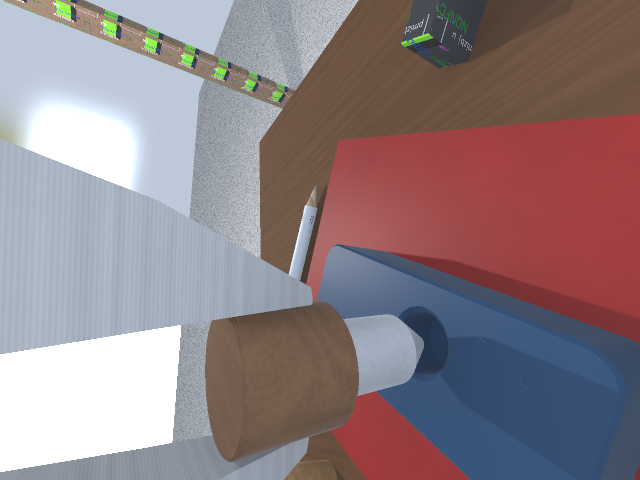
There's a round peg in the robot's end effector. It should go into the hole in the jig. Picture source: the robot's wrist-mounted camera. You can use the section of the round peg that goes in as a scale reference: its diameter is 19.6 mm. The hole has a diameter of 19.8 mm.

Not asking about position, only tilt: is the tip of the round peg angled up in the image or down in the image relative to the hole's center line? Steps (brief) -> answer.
Tip at (418, 343)
50 mm back along its center line: (269, 371)
If it were straight, that would be at (271, 351)
The difference has a component of 19.9 px down in the image
At about 4.62 px/mm, that's 19.9 / 4.62 = 4.3 mm
Its back end leans asin(4.3 / 50) = 5° that way, so its tip points up in the image
So: up
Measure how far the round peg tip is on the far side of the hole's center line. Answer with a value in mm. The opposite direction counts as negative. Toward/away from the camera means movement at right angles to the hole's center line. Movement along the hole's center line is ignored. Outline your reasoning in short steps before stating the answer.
Tip at (418, 343), hole at (418, 342)
Gap along the axis ≈ 1.4 mm
Pushed straight in, it lands at (421, 343)
Its miss has a component of 2.6 px closer to the camera
Scale that way ≈ 2.47 px/mm
Offset = 2.6 / 2.47 = 1.1 mm
So: -1.1
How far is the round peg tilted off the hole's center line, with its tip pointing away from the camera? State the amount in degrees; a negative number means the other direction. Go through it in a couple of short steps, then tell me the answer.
If it were straight, the round peg would be seen about 41° from end-on
It's seen about 44° from end-on
Its back end leans 44 - 41 = 3° farther from the camera, so its tip points closer to the camera
So: -3
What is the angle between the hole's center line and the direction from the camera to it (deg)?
41°
